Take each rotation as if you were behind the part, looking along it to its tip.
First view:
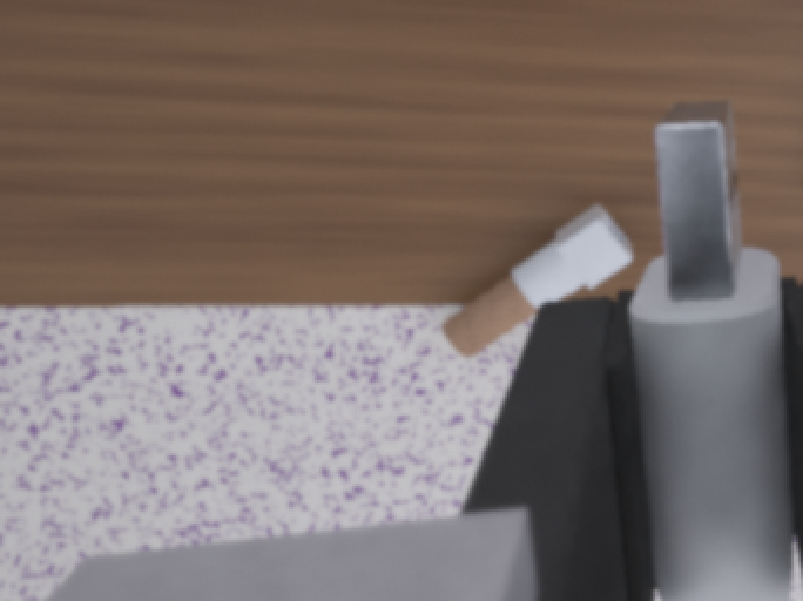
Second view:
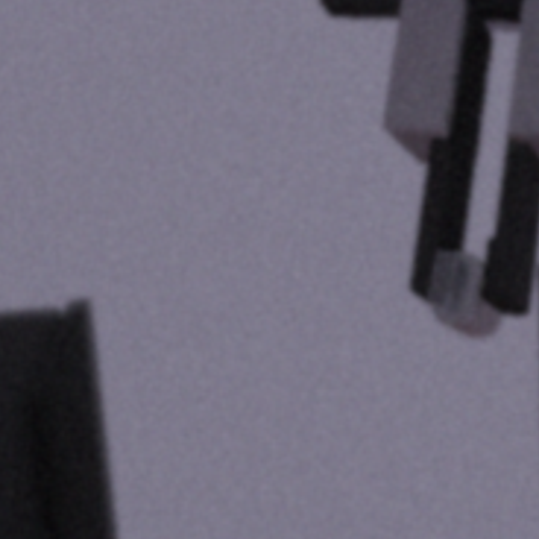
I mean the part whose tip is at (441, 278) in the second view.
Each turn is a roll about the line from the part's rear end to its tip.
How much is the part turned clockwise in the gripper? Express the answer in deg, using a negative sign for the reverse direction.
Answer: -5
